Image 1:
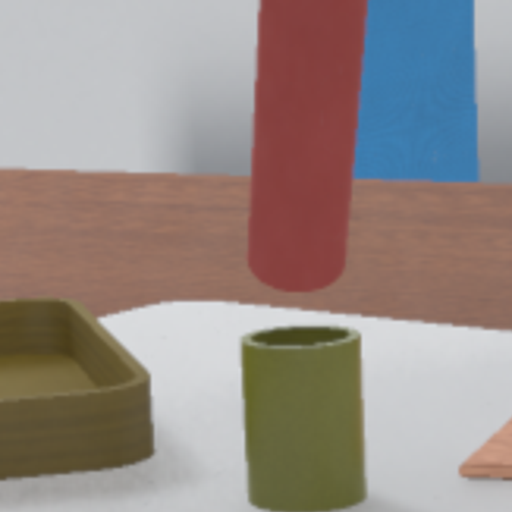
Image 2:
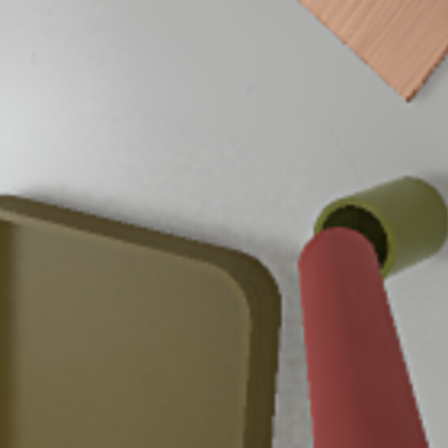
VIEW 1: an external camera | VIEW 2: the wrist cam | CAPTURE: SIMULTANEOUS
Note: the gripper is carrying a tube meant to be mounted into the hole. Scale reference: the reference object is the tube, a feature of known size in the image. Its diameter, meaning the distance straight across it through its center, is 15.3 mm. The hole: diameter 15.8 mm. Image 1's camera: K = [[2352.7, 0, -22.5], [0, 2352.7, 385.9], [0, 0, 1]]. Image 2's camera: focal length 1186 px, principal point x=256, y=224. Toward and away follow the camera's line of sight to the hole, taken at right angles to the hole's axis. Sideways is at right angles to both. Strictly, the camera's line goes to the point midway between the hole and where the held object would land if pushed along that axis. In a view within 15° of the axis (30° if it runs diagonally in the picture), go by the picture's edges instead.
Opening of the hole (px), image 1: x=300, y=336
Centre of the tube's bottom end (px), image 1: x=296, y=259
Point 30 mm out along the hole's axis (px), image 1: x=291, y=148
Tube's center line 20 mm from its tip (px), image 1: x=302, y=160
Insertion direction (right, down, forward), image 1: [0.07, 0.98, 0.20]
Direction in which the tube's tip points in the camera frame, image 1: [0.05, 0.71, 0.70]
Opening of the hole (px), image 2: x=353, y=243
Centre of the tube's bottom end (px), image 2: x=337, y=265
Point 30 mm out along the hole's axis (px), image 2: x=275, y=276
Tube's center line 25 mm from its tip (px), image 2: x=346, y=314
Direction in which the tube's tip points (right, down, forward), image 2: [0.00, -0.31, 0.95]
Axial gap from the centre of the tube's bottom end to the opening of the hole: 12.9 mm
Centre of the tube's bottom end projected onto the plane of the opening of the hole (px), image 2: x=368, y=251
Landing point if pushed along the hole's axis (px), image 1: x=300, y=340
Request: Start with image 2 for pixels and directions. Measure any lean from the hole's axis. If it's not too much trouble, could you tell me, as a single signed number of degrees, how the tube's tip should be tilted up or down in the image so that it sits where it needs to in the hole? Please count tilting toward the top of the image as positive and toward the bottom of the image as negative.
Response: -19.5°
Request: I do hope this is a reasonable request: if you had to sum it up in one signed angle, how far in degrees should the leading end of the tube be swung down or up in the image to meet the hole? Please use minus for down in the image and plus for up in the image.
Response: -19.5°
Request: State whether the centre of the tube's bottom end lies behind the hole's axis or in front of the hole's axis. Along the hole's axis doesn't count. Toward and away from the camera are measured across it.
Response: In front
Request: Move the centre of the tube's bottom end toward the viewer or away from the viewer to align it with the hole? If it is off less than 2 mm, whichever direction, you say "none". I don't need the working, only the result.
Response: Away
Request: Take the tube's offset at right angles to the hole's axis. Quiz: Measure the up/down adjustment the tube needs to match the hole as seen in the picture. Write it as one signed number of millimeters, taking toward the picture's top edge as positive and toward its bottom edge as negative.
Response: +2.7 mm
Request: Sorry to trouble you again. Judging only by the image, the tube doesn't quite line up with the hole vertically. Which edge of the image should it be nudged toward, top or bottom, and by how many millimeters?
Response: Top, 2.7 mm
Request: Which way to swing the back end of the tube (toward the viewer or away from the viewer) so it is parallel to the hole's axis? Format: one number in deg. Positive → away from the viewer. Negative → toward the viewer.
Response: +27.1
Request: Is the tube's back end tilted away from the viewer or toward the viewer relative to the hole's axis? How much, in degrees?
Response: 27.1° toward
